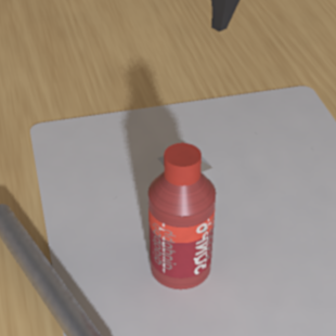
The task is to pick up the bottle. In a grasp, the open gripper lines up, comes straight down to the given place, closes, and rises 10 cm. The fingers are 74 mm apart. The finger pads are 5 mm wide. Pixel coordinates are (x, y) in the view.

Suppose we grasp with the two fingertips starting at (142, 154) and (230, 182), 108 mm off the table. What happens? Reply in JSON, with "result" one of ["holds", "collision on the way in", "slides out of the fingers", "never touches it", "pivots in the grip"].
{"result": "holds"}
